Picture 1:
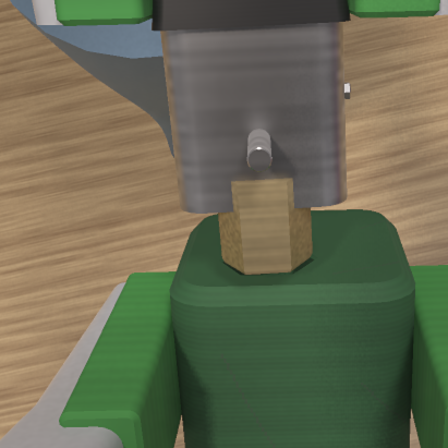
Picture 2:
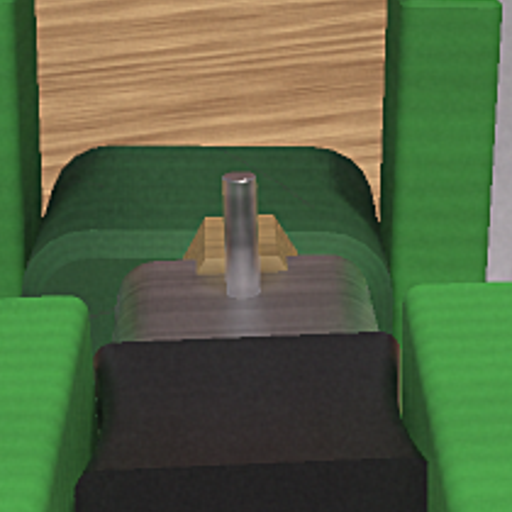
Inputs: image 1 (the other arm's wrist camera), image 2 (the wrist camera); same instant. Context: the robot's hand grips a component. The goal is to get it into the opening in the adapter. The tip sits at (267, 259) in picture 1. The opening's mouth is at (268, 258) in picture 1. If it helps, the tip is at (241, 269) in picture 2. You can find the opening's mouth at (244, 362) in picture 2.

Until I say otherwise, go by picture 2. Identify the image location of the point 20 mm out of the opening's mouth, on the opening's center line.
(244, 485)
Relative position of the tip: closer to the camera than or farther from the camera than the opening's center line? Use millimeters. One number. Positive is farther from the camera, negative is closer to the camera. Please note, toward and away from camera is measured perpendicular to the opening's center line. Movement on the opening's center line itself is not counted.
-8.2
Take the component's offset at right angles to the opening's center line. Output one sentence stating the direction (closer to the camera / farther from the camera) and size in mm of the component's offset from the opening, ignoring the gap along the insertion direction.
The component is 8.2 mm closer to the camera.
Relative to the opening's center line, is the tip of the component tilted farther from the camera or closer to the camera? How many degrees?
Farther, 1°
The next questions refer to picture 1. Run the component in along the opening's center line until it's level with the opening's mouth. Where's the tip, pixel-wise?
(268, 286)
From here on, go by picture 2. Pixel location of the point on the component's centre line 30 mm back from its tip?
(251, 450)
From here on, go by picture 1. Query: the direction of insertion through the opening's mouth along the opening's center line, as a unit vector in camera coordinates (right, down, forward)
[0.02, 0.91, 0.41]
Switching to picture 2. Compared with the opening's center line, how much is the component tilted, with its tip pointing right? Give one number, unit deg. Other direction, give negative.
-1
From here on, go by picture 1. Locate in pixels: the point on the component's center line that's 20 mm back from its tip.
(254, 57)
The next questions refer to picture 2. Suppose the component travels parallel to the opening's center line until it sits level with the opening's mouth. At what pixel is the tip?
(241, 254)
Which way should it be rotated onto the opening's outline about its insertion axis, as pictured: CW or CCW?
CW
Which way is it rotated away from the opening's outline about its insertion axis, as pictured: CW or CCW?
CCW
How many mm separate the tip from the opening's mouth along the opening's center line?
3.0 mm
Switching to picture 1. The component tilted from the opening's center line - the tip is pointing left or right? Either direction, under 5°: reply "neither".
neither
